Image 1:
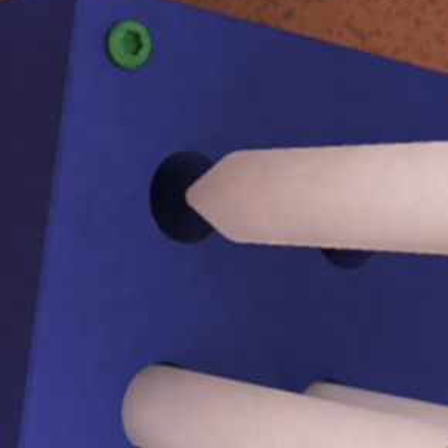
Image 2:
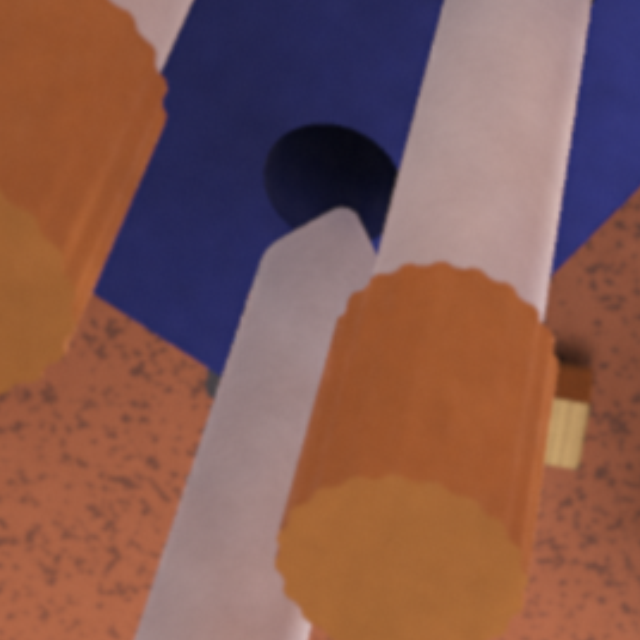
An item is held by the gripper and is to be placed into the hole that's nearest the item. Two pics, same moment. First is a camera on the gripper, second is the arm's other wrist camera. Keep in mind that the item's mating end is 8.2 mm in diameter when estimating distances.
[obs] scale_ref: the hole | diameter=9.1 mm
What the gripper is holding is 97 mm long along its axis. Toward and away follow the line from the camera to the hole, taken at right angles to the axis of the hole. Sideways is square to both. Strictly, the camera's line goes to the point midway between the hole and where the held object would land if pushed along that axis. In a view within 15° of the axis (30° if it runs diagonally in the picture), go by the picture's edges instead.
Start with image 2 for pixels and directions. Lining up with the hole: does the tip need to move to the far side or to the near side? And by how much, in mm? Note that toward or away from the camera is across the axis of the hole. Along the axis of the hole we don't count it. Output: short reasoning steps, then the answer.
Image 2: tip at (343, 221), hole at (333, 186)
Image 1: tip at (195, 196), hole at (188, 196)
Let g be the gap along the axis, d the offset away from image 2's camera, and s the offset to the right in image 2
s ≈ 1.3 mm
In image 2 it looks 1.9 mm out along the axis: 0.55 g + 0.83 d - 0.01 s = 1.9
In image 1 it looks 0.7 mm out along the axis: 0.58 g - 0.17 d - 0.8 s = 0.7
Solving: g = 3.1 mm, d = 0.3 mm
Answer: Near side, 0.3 mm
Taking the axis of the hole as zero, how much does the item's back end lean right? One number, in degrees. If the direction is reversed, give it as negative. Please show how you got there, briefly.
Tip at (343, 221)
30 mm back along its center line: (254, 529)
If it were straight, that would be at (254, 529)
The difference has a component of 0.0 px left
At about 19.15 px/mm, that's 0.0 / 19.15 = 0.0 mm
Its back end leans asin(0.0 / 30) = 0° that way
Answer: 0
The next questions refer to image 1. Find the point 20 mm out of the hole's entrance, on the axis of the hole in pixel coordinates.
(328, 197)
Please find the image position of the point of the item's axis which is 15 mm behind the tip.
(300, 196)
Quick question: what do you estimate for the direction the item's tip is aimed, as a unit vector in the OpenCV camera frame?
[-0.46, 0.02, 0.89]
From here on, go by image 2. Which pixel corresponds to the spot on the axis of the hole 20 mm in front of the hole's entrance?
(277, 371)
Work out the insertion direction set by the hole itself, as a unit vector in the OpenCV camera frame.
[0.03, -0.71, 0.70]
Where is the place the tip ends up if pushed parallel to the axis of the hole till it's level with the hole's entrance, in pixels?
(350, 196)
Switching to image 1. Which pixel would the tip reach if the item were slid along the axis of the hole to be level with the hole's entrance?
(177, 196)
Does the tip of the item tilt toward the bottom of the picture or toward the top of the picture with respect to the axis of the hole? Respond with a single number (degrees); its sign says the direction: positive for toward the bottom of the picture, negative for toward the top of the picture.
0
